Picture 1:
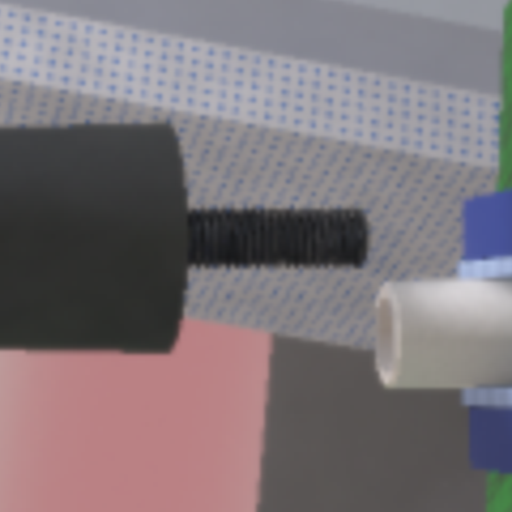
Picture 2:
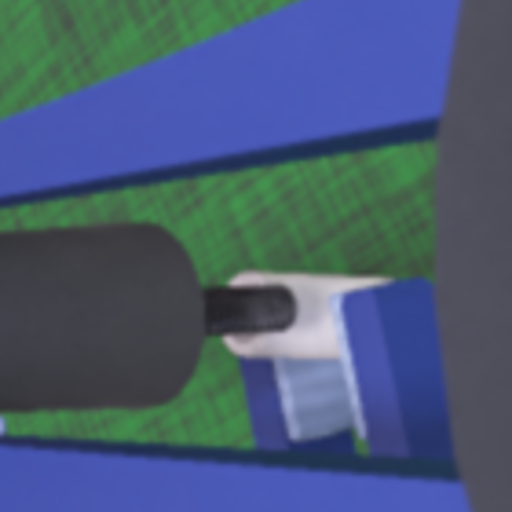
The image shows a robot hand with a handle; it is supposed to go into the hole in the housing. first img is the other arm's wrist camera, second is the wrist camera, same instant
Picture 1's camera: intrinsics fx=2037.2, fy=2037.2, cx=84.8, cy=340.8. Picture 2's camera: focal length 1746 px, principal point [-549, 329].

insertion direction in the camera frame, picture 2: [0.97, 0.04, 0.23]
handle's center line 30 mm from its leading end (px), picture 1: [48, 238]
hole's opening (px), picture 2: [244, 313]
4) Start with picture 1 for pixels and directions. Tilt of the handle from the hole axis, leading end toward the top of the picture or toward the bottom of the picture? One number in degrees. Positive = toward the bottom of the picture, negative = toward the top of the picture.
0.8
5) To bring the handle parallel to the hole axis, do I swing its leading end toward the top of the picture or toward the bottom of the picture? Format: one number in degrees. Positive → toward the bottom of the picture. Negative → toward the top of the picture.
-0.8
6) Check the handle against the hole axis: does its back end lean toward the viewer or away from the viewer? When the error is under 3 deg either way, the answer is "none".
toward
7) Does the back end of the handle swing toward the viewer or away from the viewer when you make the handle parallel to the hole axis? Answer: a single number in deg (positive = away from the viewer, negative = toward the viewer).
4.8
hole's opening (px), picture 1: [384, 335]
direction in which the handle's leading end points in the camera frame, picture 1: [0.99, -0.01, 0.15]
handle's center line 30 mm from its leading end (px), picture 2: [57, 319]
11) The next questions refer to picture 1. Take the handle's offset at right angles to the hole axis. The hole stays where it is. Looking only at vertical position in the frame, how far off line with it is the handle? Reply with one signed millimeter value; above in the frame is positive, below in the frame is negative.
+9.3 mm
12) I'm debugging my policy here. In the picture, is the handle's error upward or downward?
Upward
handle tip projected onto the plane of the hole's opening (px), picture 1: [382, 237]
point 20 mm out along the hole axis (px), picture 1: [176, 339]
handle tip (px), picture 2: [281, 307]
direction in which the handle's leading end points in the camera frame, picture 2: [0.97, -0.05, 0.25]
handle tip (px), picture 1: [361, 237]
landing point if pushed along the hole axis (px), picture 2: [297, 308]
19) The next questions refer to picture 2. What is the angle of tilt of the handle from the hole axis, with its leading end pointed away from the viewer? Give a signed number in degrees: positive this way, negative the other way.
1.3
